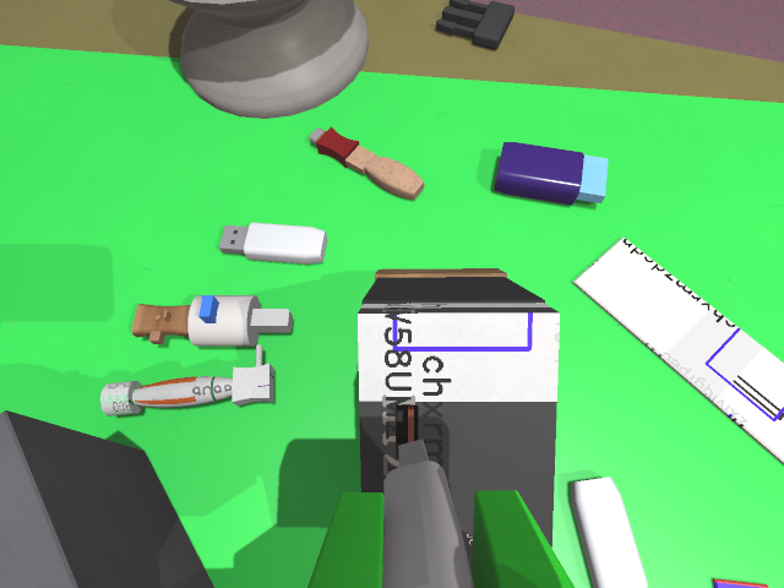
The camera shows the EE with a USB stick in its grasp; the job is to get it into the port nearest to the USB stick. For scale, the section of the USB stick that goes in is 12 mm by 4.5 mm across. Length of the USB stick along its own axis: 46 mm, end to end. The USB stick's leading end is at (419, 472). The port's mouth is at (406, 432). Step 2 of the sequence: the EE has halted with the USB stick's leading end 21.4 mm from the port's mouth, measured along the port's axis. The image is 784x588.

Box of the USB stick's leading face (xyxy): [397, 438, 440, 506]
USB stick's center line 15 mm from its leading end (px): (425, 522)
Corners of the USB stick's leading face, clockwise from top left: (397, 444), (422, 438), (440, 500), (415, 506)
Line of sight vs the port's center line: 23 degrees
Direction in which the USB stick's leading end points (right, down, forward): [0.00, -0.13, 0.99]
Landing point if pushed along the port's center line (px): (418, 425)
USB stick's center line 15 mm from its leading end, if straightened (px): (420, 522)
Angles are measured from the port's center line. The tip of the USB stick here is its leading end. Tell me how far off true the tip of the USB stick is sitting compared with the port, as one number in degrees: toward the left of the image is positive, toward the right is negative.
3°
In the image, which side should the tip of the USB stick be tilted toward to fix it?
Right
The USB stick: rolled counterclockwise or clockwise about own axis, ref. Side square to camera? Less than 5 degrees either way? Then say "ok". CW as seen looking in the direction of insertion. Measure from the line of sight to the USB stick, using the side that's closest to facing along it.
Counterclockwise
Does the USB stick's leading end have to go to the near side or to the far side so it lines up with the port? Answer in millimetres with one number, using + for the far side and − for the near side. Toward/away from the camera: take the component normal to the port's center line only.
1.7
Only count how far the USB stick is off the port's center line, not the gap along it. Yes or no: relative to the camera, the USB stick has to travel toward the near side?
No
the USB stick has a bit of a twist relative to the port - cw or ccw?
ccw
